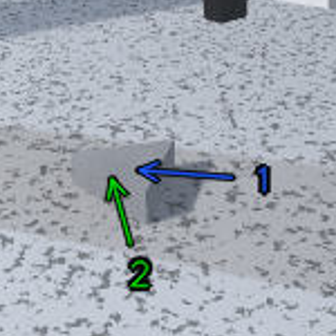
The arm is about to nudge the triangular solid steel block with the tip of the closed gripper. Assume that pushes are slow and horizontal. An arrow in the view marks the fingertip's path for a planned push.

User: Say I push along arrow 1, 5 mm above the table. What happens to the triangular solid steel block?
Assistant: It slides, and turns counterclockwise by about 35° (seen from above).
